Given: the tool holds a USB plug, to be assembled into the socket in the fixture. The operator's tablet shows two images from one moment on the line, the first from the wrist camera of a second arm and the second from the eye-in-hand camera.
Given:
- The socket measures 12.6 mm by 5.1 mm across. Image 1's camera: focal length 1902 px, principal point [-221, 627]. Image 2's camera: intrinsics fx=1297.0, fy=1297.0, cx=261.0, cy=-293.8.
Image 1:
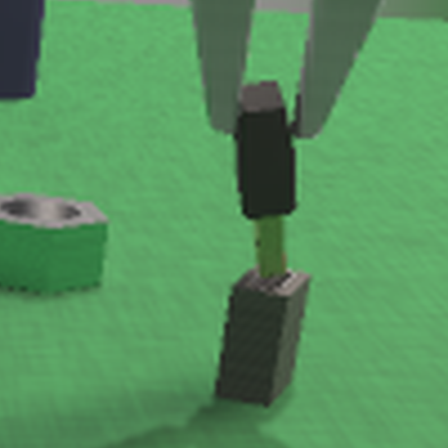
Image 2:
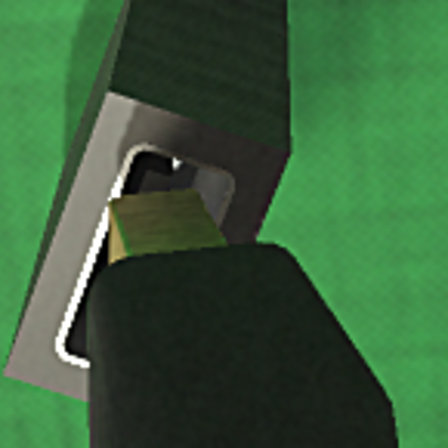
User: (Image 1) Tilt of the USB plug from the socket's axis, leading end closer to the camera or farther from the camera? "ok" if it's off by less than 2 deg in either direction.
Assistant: farther
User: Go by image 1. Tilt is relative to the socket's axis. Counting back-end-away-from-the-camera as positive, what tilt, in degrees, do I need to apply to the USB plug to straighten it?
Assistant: 17 degrees
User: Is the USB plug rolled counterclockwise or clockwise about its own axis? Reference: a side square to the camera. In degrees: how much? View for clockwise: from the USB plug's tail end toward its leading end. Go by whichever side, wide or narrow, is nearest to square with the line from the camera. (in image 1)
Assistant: Unclear from this view: somewhere between 3 deg clockwise and 27 deg counterclockwise. A closer look or another angle would help.
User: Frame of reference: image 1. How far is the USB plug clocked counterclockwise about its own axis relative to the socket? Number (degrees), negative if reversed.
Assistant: 20
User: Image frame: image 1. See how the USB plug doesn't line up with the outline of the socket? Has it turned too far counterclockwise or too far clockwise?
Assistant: counterclockwise
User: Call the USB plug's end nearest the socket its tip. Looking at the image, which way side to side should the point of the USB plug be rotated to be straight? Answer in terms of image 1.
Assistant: Left
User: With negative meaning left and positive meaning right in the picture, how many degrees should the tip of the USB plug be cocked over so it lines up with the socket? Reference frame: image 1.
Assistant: -11°
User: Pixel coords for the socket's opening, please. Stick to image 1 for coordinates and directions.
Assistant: [272, 279]
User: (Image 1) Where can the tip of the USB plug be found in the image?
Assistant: [269, 259]
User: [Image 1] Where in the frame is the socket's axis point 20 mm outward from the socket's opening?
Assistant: [291, 163]
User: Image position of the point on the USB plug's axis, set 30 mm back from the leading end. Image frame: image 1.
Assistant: [261, 97]
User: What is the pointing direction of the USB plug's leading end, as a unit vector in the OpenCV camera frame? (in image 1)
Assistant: [0.21, 0.76, 0.62]
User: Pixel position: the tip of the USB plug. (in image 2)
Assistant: [156, 314]
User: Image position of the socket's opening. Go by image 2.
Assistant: [144, 266]
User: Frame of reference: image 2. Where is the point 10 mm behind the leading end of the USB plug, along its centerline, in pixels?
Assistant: [189, 411]
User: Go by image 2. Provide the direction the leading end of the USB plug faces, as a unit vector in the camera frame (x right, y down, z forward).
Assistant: [-0.22, 0.05, 0.97]
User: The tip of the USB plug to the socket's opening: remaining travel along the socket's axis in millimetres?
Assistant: 3 mm
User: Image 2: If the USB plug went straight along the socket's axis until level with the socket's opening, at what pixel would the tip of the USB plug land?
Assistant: [161, 271]
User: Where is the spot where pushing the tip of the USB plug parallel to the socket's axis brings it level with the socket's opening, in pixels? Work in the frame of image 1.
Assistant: [266, 278]
